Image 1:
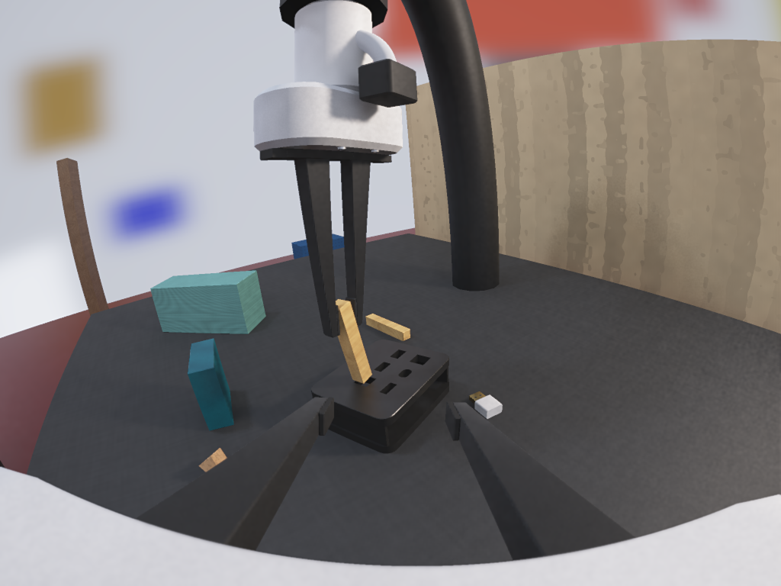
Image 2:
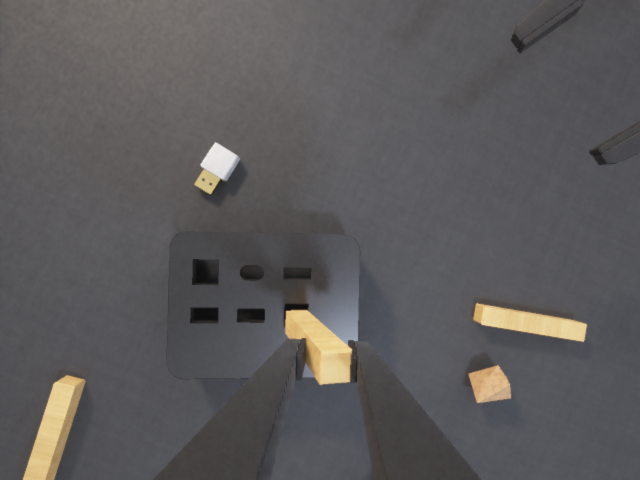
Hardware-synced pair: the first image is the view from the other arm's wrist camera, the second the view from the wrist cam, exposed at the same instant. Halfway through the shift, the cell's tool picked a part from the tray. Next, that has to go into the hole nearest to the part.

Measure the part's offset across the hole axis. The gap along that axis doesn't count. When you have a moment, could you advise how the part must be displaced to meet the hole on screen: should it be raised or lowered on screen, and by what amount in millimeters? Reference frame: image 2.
Raised, 2.4 mm

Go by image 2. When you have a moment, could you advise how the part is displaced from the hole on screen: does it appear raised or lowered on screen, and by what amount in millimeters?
Lowered, 2.4 mm

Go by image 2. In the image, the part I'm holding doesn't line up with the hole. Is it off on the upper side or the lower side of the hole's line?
lower

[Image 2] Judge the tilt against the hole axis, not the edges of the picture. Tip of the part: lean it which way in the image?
Right

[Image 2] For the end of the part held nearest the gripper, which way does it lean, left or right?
right
